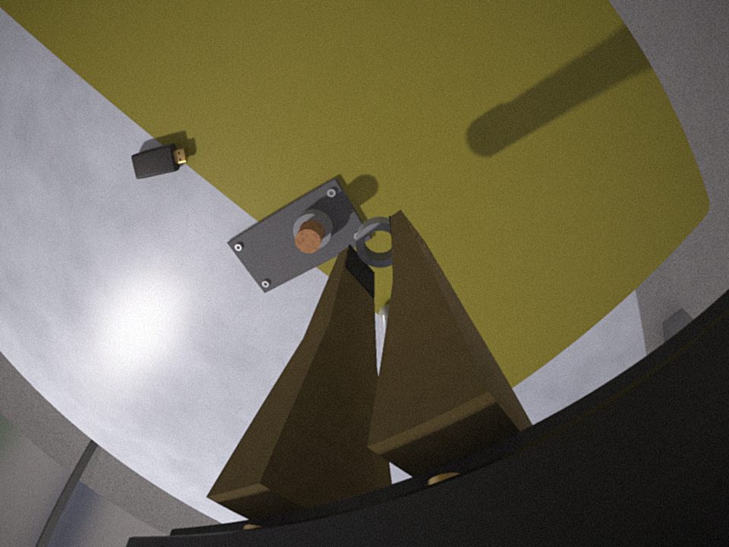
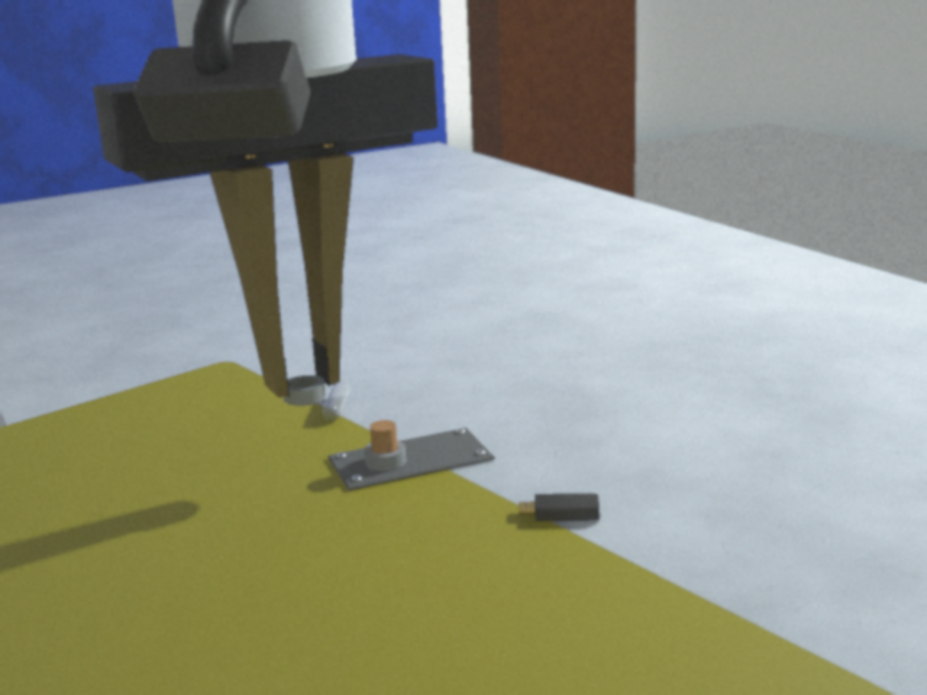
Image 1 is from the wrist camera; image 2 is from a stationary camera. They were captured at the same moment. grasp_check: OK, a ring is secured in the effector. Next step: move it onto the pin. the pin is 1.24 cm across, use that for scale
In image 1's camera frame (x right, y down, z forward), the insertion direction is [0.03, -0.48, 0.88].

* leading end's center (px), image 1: [379, 238]
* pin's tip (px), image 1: [307, 241]
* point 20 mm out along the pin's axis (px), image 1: [300, 260]
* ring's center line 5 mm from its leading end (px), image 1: [380, 243]
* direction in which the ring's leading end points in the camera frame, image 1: [0.03, -0.48, 0.88]
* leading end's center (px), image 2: [304, 397]
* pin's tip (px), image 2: [382, 425]
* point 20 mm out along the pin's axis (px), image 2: [379, 385]
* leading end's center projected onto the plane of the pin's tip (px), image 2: [308, 432]
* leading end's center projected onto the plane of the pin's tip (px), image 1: [379, 223]

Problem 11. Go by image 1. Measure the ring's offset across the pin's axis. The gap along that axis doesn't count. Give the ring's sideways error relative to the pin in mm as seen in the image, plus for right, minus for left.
+31 mm

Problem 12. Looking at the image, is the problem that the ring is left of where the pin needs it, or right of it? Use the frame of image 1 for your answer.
It's right of it.

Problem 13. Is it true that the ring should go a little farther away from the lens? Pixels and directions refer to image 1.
Yes

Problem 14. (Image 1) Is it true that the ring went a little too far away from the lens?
No

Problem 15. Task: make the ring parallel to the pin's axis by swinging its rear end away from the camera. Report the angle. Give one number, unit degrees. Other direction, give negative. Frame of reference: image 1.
0

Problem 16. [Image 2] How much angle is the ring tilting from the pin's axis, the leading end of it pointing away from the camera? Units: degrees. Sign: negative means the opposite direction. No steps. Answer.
0
